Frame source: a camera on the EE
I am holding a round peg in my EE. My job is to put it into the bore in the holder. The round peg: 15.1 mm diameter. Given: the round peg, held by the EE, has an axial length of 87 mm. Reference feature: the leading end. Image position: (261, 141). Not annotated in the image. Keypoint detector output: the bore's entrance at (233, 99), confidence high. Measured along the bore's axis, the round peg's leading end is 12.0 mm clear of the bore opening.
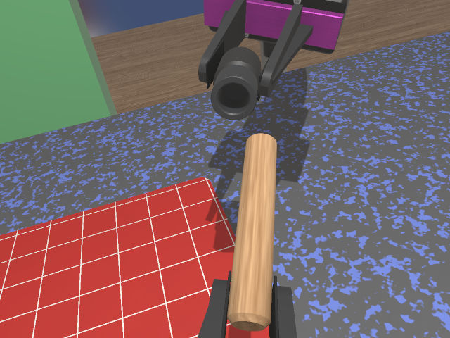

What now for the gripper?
Tilt the round peg's tail end 18.5° nearer to the camera, pivoting on its leading end. Move the round peg 16 mm to the left and 16 mm nearer to the camera. Then guide it straight in.
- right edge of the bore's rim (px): (249, 100)
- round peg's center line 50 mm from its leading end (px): (255, 230)
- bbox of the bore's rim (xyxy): [217, 83, 249, 114]
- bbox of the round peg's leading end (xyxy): [250, 133, 273, 149]
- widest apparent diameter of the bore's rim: 32 px
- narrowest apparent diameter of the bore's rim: 30 px
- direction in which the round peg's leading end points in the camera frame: [0.12, -0.77, 0.63]
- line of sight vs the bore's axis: 21.7°
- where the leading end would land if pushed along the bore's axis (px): (261, 130)
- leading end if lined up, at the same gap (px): (231, 108)
